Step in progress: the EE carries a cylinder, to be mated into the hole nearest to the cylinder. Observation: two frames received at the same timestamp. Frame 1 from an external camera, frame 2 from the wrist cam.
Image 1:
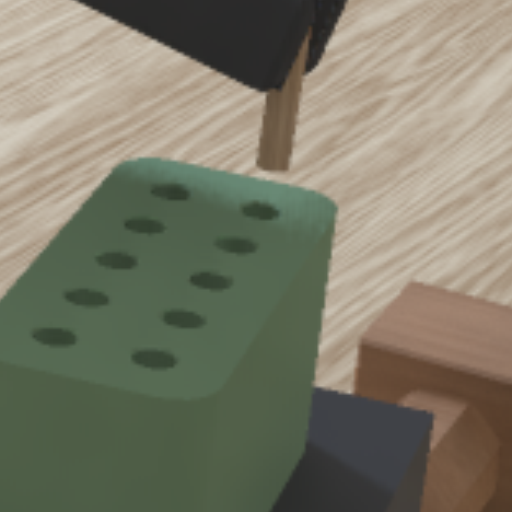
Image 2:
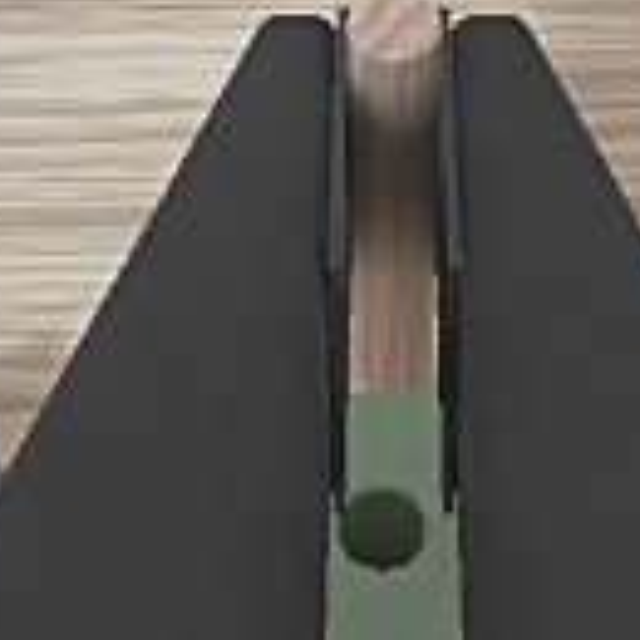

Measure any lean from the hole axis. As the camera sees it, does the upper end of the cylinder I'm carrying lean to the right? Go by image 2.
No
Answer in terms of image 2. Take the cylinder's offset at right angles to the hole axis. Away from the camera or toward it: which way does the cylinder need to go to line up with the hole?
toward
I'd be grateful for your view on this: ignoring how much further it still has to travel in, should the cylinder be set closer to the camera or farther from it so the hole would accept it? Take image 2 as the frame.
closer
